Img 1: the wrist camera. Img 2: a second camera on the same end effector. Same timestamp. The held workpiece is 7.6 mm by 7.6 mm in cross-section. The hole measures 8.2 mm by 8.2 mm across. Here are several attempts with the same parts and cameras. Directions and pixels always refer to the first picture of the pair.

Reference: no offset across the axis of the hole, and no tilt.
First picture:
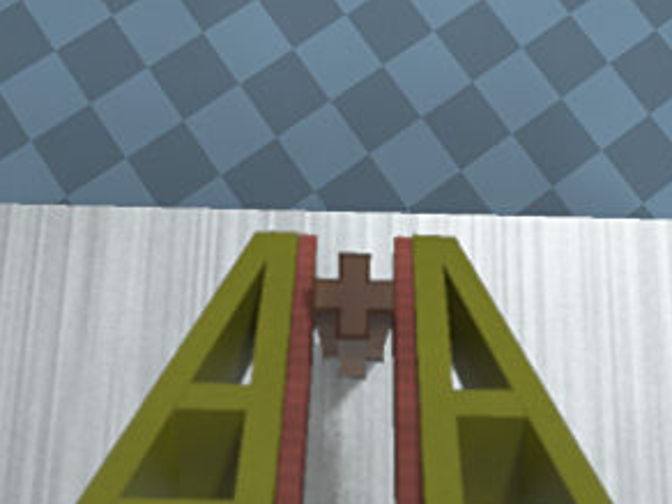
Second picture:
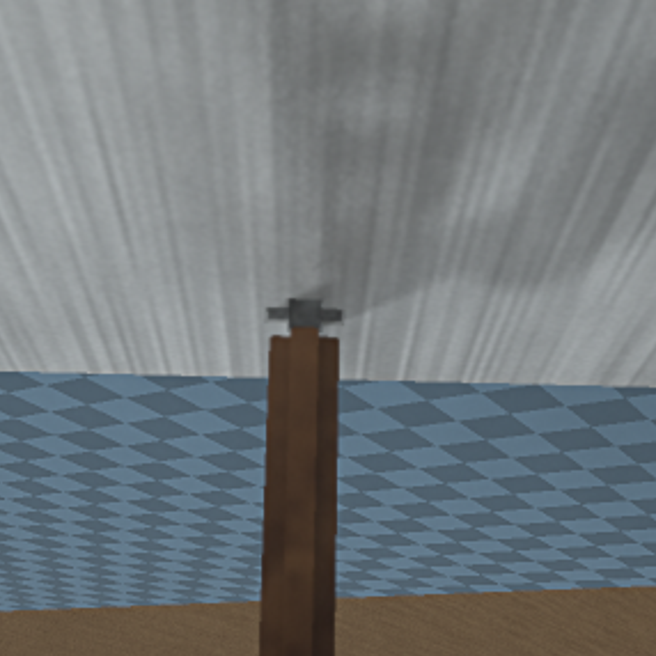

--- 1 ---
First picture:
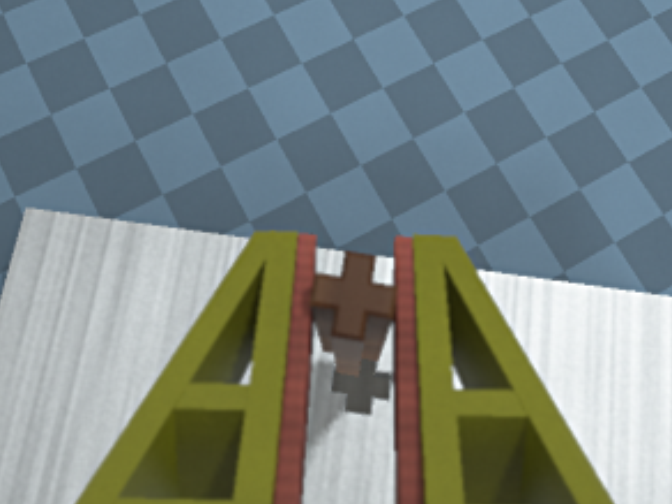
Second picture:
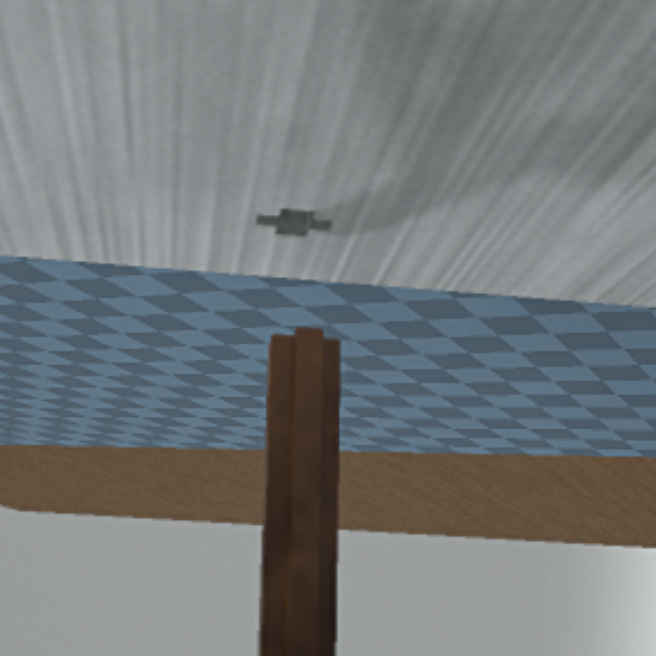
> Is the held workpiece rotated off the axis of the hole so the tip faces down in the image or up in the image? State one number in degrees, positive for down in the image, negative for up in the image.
-8
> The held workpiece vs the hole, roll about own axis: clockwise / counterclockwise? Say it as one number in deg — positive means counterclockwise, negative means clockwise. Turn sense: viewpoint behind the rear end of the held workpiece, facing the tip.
-2
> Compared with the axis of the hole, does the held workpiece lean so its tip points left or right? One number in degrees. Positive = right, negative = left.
1
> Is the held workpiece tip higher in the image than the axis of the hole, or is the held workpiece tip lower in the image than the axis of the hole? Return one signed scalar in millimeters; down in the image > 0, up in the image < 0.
-2.4
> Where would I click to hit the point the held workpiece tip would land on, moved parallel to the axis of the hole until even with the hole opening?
x=350, y=364
